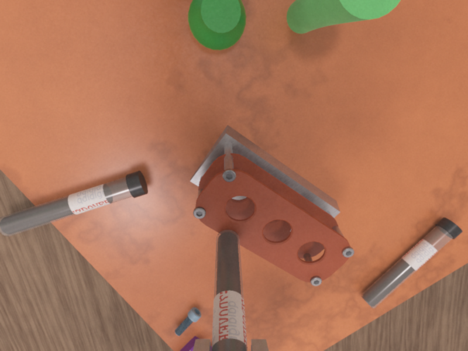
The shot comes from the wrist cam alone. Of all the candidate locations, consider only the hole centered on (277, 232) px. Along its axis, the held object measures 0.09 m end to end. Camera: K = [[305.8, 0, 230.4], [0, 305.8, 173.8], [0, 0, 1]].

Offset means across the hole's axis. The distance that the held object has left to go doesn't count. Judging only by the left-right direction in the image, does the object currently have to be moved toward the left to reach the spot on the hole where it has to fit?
No
